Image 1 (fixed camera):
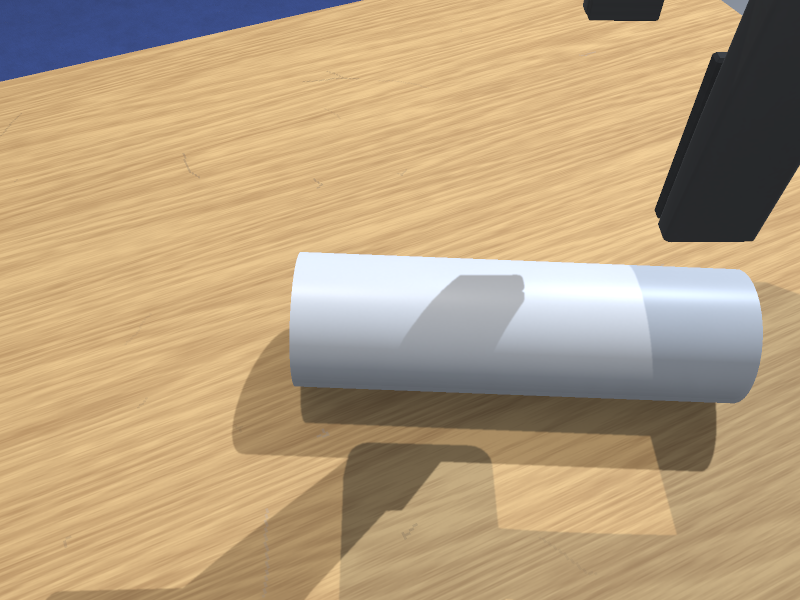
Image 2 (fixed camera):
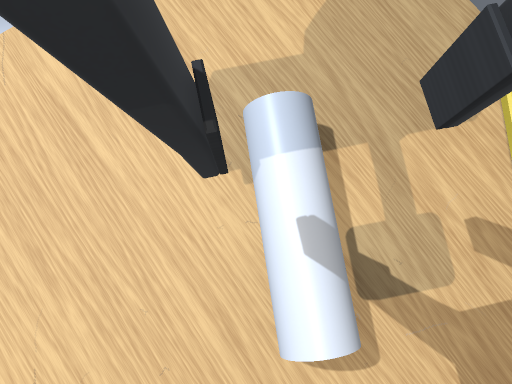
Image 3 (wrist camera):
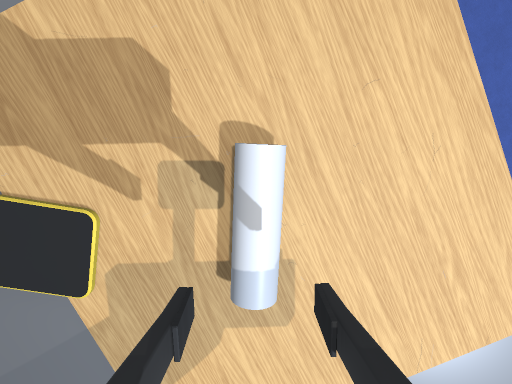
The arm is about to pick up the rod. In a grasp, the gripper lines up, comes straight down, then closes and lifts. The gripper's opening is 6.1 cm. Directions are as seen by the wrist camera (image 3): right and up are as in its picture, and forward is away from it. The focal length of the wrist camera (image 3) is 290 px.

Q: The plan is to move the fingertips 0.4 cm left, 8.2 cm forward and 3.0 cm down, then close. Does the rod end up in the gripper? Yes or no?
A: Yes

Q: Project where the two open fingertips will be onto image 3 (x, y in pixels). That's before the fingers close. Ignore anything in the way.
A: (211, 299) and (288, 297)

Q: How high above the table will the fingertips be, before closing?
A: 1.9 cm

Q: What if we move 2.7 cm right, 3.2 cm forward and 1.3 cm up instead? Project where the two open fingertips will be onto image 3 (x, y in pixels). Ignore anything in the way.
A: (248, 261) and (347, 258)

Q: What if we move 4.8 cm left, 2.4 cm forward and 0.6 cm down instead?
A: (120, 295) and (224, 292)

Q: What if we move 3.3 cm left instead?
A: (129, 301) and (250, 297)

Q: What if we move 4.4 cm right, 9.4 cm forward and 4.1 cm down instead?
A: (270, 307) and (343, 305)
